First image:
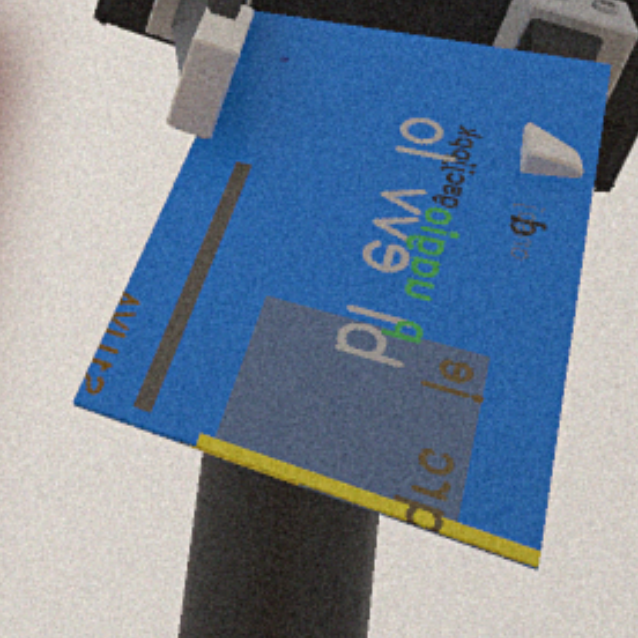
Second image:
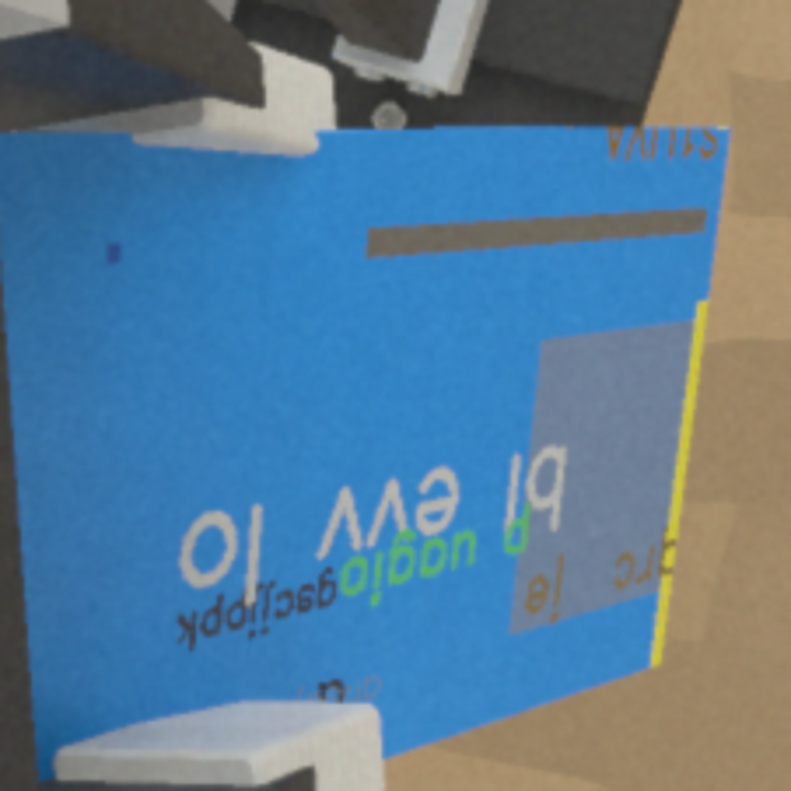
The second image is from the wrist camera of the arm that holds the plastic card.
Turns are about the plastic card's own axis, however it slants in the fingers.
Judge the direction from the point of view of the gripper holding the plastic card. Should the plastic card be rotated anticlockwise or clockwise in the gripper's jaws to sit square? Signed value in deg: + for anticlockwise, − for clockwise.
16.1
